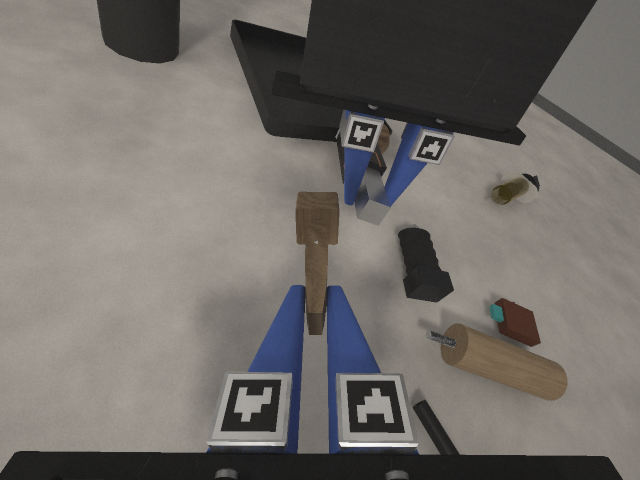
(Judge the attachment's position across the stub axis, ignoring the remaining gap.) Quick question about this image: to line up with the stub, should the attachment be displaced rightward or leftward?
It should be displaced rightward.
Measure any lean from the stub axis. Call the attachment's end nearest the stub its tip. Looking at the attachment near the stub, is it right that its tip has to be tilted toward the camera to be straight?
Yes
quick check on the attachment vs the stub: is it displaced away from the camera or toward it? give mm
toward the camera, 10 mm
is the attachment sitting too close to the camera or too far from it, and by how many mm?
too close to the camera, 10 mm
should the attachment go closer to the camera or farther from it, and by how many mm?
farther from the camera, 10 mm
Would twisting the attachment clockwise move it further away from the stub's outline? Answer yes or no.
No
